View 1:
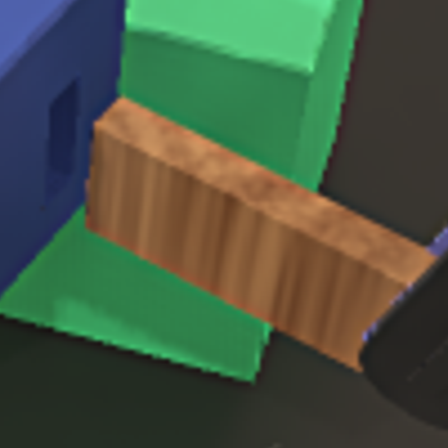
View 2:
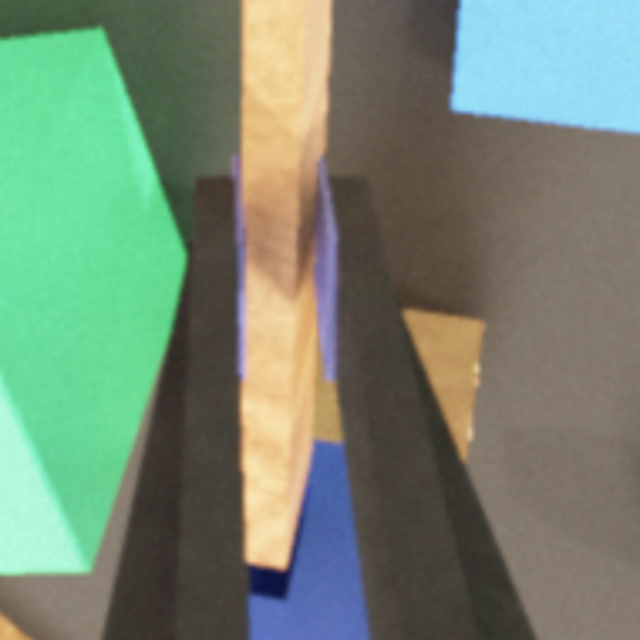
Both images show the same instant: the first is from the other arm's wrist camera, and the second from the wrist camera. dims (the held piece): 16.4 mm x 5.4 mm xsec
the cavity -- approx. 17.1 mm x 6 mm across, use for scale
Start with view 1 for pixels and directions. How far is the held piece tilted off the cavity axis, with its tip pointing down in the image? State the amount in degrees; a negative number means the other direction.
0
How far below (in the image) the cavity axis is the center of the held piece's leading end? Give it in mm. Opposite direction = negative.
0.0
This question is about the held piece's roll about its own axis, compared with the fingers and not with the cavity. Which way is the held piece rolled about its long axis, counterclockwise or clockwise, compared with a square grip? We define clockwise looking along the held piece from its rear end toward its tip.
clockwise
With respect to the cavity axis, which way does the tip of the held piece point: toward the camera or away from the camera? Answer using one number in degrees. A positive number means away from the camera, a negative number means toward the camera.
0
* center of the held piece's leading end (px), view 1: (100, 162)
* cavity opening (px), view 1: (61, 142)
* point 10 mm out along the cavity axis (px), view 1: (138, 181)
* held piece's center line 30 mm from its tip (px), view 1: (337, 283)
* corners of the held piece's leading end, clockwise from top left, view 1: (119, 95), (108, 197), (82, 226), (92, 124)
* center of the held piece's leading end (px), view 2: (275, 508)
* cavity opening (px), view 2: (274, 537)
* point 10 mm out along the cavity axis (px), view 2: (276, 480)
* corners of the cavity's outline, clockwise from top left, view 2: (263, 477), (312, 485), (286, 601), (234, 592)
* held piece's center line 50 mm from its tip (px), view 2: (284, 178)
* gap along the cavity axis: 5.1 mm
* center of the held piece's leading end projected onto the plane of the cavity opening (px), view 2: (274, 537)
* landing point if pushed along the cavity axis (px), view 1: (61, 142)
